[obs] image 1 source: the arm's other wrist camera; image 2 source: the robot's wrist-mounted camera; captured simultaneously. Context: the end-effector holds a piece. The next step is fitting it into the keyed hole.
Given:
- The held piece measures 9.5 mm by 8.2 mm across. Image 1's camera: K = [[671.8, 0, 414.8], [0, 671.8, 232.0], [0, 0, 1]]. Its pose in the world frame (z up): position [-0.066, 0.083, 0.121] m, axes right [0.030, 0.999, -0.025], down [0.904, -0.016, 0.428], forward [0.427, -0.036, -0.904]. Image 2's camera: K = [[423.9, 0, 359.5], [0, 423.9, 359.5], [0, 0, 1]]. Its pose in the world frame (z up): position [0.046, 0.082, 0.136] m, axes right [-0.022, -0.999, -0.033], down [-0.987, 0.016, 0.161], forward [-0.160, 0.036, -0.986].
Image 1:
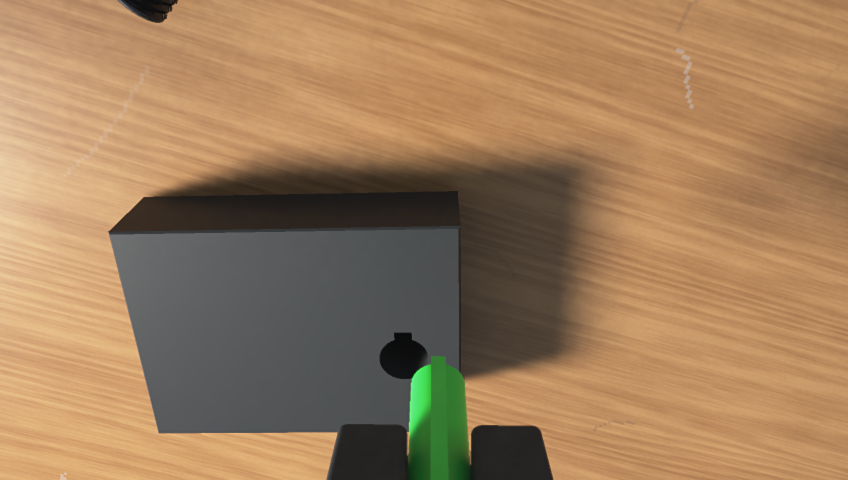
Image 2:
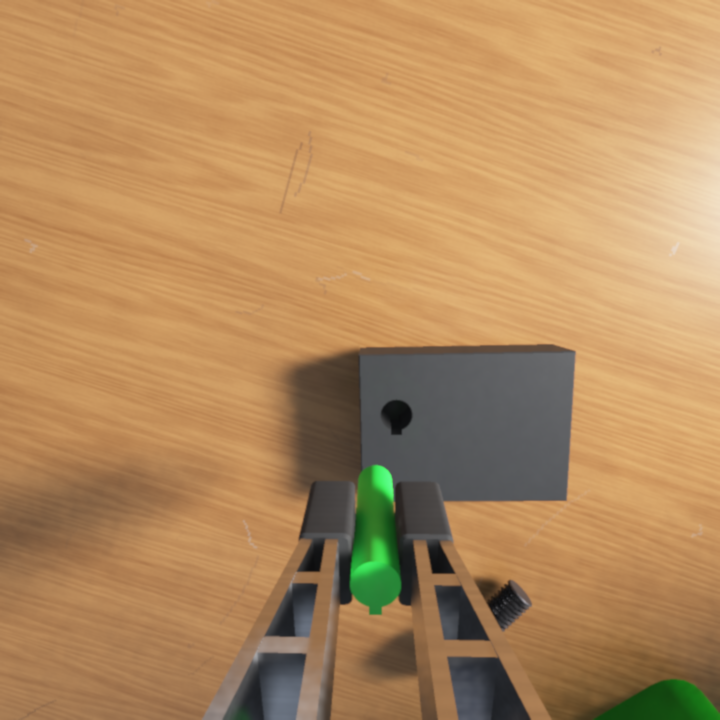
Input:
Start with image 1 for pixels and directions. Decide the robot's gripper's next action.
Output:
Move the piece 0.0059 m left and 0.0108 m away from the camera. Then slide it straight in.
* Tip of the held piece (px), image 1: (438, 385)
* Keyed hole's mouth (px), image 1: (404, 359)
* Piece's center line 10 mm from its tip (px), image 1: (438, 430)
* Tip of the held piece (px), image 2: (374, 481)
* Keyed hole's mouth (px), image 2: (396, 415)
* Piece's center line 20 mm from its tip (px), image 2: (375, 525)
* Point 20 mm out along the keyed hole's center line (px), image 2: (400, 438)
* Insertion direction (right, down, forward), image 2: [0.03, -0.16, 0.99]
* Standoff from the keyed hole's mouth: 0.0212 m
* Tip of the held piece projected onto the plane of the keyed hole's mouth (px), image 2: (374, 449)
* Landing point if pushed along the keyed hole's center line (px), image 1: (437, 311)
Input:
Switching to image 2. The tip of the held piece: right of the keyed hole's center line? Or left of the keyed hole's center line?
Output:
Left
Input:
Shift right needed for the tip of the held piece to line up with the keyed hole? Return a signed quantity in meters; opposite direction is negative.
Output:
0.0072
